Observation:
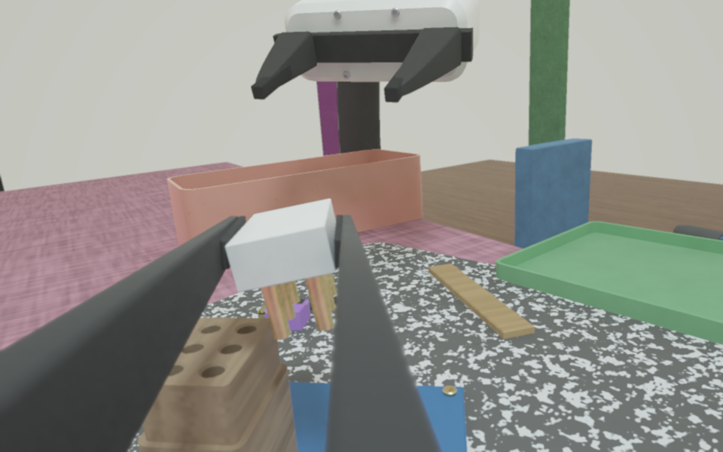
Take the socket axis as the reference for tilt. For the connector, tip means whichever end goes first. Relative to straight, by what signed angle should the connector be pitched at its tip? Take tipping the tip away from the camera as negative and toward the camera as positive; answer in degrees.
-3°
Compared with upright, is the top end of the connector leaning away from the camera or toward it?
away
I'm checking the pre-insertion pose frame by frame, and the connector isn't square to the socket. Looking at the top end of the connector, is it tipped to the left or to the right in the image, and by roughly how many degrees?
To the left, about 7°
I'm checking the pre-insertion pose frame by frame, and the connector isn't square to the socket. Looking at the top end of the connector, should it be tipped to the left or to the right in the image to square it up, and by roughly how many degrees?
To the right, about 7°
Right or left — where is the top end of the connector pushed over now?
It is pushed over to the left.
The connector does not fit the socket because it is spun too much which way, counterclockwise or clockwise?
counterclockwise
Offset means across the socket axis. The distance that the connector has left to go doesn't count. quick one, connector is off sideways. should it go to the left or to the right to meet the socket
to the left
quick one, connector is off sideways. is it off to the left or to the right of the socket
to the right
